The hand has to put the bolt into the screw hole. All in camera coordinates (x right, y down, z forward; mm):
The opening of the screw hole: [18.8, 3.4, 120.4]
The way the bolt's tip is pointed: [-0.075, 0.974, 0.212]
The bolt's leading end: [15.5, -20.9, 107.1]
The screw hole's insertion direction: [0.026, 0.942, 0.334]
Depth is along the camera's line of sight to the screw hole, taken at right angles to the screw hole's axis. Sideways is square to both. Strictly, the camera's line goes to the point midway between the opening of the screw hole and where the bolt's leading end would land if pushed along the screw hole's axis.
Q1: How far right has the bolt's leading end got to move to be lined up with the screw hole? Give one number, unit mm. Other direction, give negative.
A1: 2.0
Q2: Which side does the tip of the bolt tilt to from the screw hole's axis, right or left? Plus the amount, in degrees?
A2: left, 5°
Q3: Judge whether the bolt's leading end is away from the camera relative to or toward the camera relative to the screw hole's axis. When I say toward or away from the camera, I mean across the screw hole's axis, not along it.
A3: toward
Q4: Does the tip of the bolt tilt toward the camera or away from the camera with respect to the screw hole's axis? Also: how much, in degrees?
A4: toward, 8°
